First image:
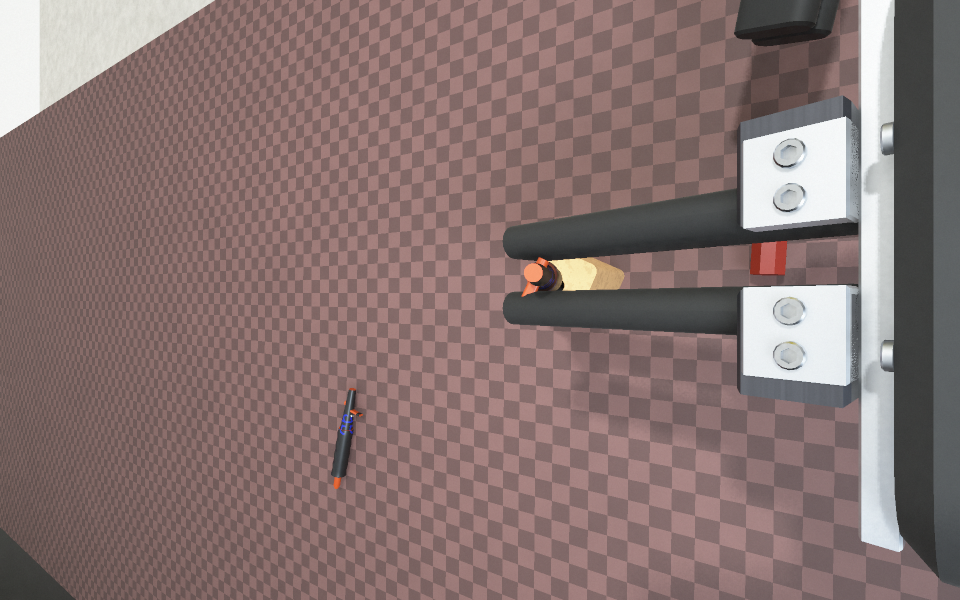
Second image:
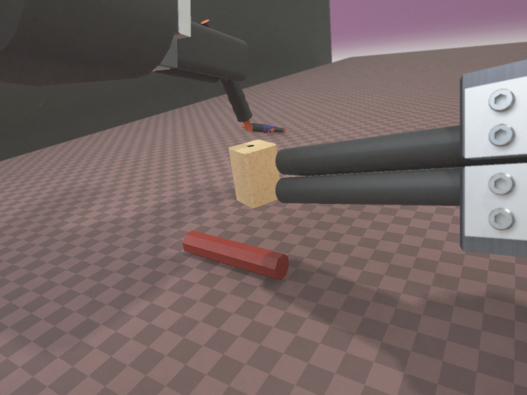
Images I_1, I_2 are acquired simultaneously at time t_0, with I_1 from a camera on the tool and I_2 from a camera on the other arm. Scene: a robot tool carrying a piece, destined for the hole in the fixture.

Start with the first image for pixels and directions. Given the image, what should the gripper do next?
Tilt the piece's back end 22 degrees away from the camera, pivoting on its tip. Shift the piece 2.2 mm down in the image and 0.7 mm away from the camera. Then push it straight in.
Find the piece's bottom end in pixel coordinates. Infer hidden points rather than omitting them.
(550, 279)
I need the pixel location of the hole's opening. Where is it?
(558, 285)
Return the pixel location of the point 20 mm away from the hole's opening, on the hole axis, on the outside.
(539, 284)
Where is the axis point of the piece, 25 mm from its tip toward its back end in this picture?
(546, 278)
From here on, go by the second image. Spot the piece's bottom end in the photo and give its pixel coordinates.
(250, 131)
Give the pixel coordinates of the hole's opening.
(250, 145)
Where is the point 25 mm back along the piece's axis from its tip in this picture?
(237, 100)
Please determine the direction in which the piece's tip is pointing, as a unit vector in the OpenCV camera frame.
[0.32, 0.71, 0.63]
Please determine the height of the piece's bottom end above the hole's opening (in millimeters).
11.1
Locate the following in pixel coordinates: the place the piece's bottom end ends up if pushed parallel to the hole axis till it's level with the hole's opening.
(252, 146)
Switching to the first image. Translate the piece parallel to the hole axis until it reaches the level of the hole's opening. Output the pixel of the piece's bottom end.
(560, 280)
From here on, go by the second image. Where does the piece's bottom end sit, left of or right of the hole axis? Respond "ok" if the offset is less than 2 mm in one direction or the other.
ok
